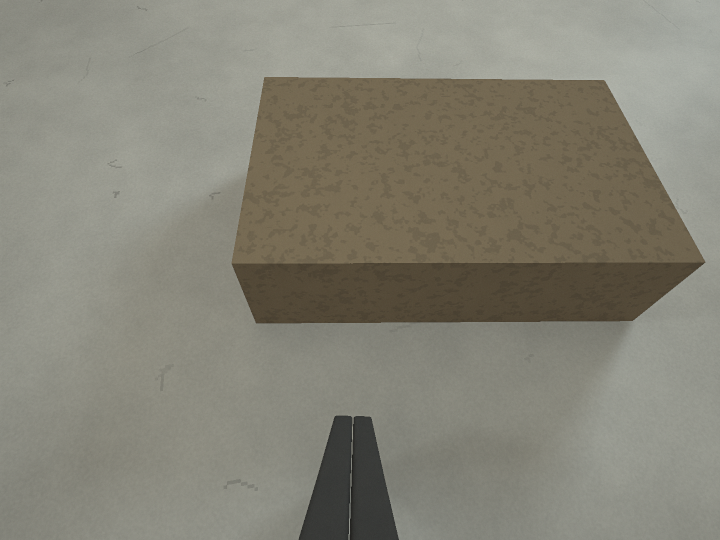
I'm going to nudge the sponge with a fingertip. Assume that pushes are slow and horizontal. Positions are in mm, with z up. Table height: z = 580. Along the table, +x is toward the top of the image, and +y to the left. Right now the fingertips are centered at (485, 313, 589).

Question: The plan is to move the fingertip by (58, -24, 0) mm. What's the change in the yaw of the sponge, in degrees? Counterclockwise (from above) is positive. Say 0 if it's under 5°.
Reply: 0

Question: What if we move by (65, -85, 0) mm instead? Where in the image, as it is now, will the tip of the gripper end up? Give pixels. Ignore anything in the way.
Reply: (632, 220)
